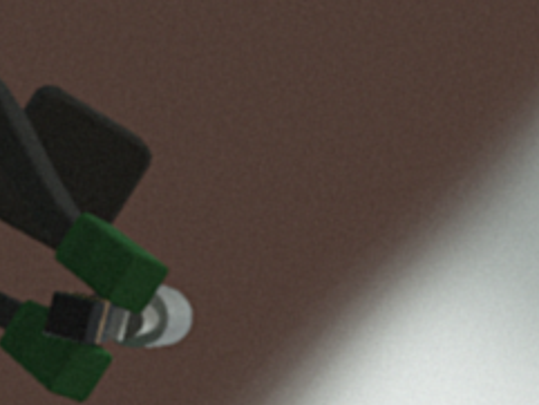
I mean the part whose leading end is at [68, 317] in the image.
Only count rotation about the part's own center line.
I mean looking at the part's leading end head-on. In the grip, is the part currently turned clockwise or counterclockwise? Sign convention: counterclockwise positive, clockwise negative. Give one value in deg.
18
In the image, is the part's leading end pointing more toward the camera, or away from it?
Toward
